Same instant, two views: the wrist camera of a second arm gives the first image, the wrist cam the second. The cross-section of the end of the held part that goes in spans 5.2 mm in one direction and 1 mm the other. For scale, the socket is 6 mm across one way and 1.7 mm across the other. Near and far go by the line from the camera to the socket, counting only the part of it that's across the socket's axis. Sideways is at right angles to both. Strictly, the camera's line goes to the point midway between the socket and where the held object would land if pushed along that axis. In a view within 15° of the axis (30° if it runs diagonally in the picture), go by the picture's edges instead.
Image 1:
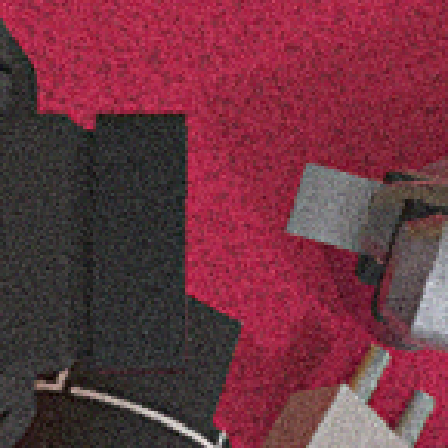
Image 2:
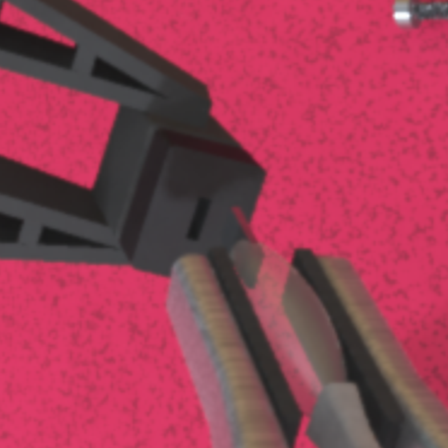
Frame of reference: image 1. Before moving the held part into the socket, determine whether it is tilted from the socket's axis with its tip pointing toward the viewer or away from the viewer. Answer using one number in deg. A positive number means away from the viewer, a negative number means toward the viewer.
-6
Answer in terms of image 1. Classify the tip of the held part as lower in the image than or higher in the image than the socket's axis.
Higher
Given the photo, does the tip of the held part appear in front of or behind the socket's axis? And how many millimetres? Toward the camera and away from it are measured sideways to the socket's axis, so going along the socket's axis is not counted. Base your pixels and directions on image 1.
Behind, 0.2 mm
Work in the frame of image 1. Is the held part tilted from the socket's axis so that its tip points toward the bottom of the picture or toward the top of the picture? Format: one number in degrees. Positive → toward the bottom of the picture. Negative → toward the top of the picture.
-15
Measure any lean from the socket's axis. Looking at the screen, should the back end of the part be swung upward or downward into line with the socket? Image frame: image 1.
upward
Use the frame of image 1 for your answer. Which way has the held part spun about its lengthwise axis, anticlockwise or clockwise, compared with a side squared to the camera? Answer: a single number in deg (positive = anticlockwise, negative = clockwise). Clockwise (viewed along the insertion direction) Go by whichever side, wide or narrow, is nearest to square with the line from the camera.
+7
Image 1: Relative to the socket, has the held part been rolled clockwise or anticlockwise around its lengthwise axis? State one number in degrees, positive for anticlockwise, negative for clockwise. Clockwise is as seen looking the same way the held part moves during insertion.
+11
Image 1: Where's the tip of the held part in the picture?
[295, 196]
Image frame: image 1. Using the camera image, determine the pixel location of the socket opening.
[186, 243]
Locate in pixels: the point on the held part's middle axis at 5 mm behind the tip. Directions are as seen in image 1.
[361, 214]
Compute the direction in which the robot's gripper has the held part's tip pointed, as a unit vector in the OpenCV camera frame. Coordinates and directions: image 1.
[-0.97, -0.26, 0.02]
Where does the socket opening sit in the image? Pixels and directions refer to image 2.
[198, 219]
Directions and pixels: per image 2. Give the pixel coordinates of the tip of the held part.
[229, 222]
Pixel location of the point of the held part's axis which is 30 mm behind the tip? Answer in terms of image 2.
[344, 436]
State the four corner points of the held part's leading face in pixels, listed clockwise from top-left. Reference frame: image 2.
[230, 205], [238, 205], [228, 239], [220, 238]
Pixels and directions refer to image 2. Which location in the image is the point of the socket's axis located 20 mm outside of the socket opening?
[258, 300]
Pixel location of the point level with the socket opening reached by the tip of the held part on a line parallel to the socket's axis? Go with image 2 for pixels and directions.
[207, 195]
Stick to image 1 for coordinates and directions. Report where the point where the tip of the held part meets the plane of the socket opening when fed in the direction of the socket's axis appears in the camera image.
[187, 195]
